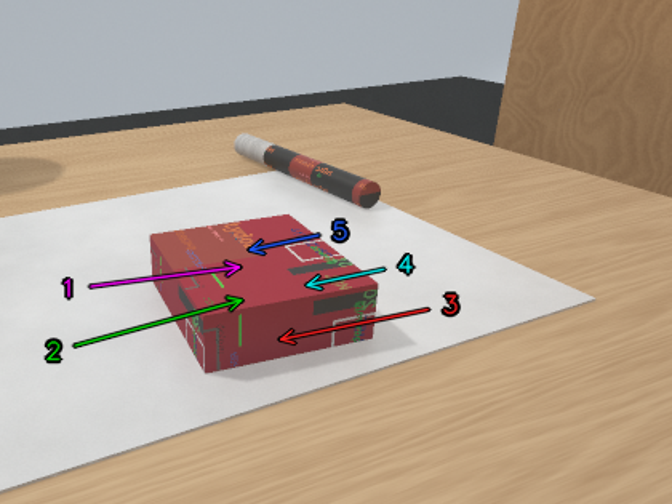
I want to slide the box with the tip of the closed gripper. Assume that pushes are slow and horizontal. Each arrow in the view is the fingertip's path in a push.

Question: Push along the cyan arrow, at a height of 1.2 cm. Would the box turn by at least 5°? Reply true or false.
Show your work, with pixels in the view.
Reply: The push goes from (384, 269) to (307, 285).
In the view, it goes mostly left.
The center of mass is at (252, 282).
The push's line passes below the center of mass.
Pushing left, below the center of mass, turns it clockwise.
Answer: true
